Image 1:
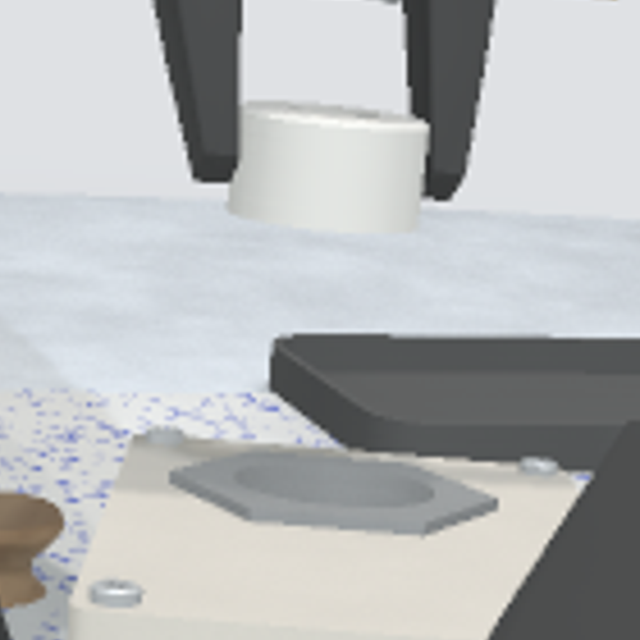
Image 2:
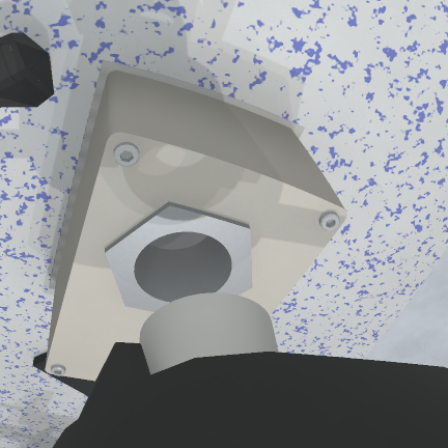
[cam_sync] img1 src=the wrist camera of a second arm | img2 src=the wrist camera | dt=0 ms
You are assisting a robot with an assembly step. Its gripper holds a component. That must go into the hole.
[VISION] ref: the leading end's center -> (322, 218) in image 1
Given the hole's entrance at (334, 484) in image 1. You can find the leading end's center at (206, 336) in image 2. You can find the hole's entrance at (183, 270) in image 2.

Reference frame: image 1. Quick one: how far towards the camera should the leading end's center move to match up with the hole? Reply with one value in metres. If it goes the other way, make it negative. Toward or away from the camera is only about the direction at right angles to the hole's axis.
0.0164

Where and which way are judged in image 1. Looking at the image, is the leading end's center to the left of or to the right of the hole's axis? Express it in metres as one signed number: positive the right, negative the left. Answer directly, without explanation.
-0.0057

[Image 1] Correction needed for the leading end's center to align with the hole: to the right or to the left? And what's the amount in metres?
right, 0.0057 m

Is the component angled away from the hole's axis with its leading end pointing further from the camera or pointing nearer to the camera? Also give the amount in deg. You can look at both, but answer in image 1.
further, 2°

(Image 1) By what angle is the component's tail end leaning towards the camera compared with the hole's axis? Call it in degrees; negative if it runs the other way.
2
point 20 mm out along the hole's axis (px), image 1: (346, 355)
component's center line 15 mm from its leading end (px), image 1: (332, 123)
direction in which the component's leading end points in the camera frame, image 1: [-0.11, 0.95, 0.28]
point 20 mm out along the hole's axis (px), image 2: (190, 319)
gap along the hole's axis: 0.0390 m
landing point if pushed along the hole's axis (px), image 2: (187, 226)
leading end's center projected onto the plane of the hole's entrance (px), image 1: (300, 460)
